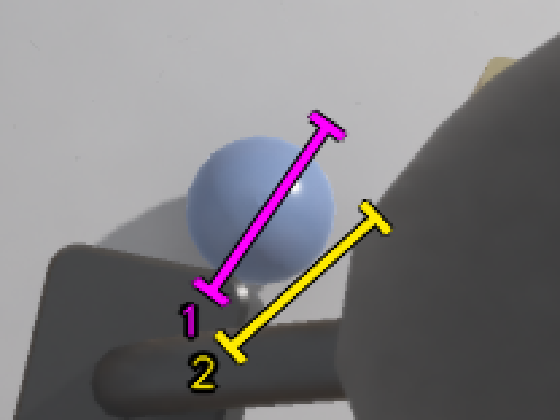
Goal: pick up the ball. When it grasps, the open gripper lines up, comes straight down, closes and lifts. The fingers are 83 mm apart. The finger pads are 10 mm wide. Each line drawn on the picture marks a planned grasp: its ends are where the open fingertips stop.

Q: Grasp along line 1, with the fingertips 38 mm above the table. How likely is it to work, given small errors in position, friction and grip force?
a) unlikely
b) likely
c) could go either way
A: b
